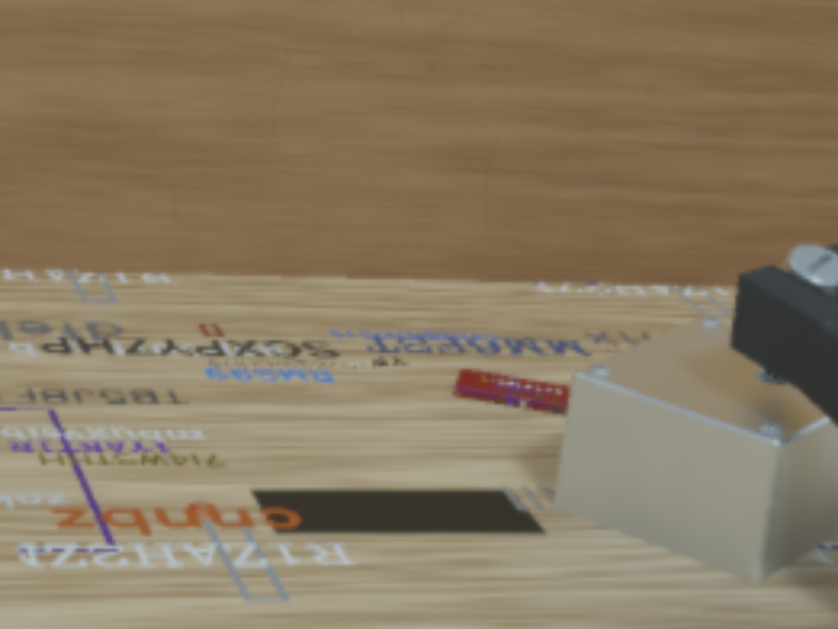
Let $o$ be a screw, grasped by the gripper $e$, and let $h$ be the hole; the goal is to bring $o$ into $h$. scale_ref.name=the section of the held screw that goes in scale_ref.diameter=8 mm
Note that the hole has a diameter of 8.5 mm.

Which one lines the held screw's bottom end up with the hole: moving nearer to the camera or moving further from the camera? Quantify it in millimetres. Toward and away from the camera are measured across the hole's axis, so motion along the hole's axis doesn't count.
Can't tell exactly from this view: probably between 2.0 mm nearer and 9.0 mm further. I'd look again from closer, or from another side.
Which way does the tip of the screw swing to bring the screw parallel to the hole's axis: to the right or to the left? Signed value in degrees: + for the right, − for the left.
10
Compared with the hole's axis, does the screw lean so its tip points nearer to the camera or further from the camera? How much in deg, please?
further, 18 degrees
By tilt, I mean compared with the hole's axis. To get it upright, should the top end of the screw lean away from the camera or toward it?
away
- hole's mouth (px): [773, 378]
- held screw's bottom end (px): [774, 369]
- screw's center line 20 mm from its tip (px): [800, 308]
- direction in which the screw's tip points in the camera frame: [-0.21, 0.81, 0.55]
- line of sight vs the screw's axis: 54 degrees
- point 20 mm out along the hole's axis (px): [786, 302]
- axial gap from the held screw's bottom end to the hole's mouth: 4.4 mm
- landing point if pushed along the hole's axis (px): [772, 386]
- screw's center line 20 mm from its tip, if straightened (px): [787, 293]
